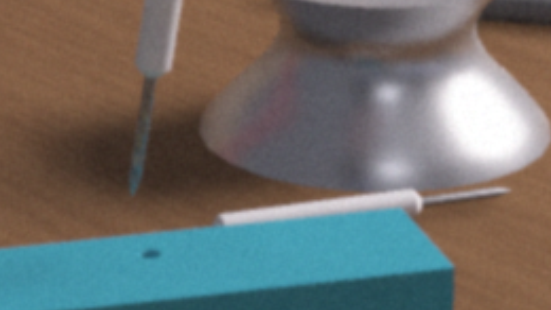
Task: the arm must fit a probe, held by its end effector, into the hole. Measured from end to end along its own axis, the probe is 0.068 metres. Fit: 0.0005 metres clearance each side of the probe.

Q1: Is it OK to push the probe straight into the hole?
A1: No. Tilt the probe's back end 9 degrees left and 5 degrees towards the camera, pivoting on its tip. Shift the probe 3.0 mm right. Then push it straight in.
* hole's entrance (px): x=149, y=253
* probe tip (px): x=131, y=195
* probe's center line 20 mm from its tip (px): x=149, y=84
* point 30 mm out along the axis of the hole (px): x=148, y=91
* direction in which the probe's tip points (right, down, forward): [-0.18, 0.93, 0.32]
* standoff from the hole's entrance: 10.8 mm
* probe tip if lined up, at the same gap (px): x=149, y=195
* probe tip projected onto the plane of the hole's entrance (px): x=132, y=252
